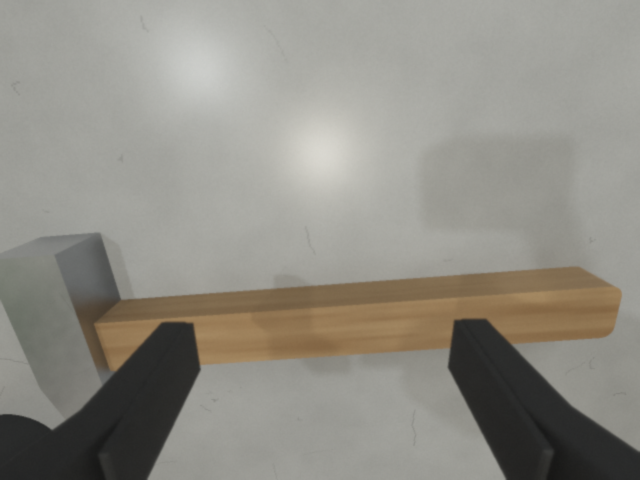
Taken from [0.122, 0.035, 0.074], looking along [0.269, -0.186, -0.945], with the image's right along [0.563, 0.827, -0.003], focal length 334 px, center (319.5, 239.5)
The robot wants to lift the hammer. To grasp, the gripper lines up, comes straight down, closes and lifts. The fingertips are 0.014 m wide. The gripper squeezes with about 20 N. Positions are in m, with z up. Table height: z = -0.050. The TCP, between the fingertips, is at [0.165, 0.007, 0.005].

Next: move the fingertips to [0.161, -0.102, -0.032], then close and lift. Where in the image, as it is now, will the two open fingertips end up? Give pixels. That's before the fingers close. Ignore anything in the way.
[19, 408] and [171, 407]

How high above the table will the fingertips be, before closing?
0.018 m

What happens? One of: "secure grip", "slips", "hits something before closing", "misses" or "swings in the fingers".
secure grip

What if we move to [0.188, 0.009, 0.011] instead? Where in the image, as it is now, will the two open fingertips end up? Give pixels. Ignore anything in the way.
[260, 422] and [513, 420]

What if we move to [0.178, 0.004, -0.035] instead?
[252, 305] and [420, 303]
